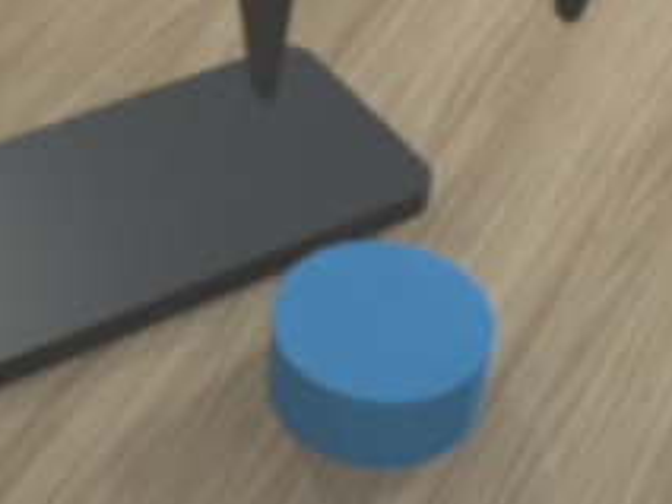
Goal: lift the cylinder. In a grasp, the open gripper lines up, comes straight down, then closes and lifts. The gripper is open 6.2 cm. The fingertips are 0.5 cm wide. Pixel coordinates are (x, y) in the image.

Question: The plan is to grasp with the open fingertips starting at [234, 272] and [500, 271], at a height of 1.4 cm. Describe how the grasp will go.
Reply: It slips out as the fingers close.
